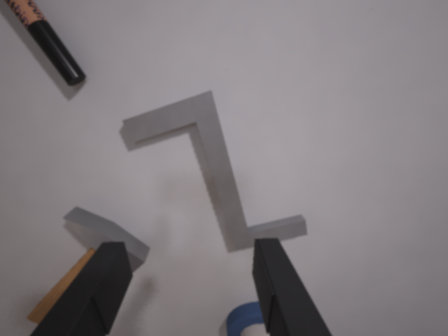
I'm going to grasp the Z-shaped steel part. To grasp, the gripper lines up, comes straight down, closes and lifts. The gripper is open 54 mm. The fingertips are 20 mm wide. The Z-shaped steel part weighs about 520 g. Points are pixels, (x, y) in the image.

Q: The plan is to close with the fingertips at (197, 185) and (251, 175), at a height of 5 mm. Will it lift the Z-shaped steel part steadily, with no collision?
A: Yes
